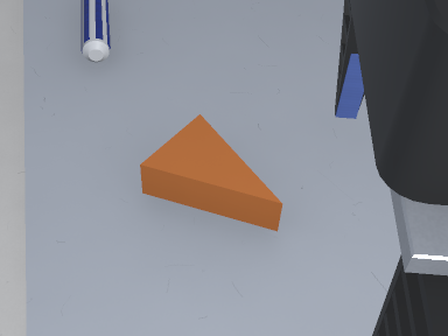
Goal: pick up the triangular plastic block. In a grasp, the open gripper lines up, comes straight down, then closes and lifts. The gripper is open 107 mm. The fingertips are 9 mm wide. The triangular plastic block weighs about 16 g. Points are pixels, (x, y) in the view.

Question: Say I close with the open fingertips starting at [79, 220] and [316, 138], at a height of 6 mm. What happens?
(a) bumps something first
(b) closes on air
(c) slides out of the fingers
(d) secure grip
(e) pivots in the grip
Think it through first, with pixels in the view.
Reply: Way in: clear.
The fingers overlap it by 11 mm from their tips.
Width at the pads: 28 mm
Once gripped, the pads press on it about 20° from head-on.
Weight: about 16 g
Center of mass: [205, 173], 4 mm horizontally from the middle of where it's gripped
The pads can hold that.
Answer: d
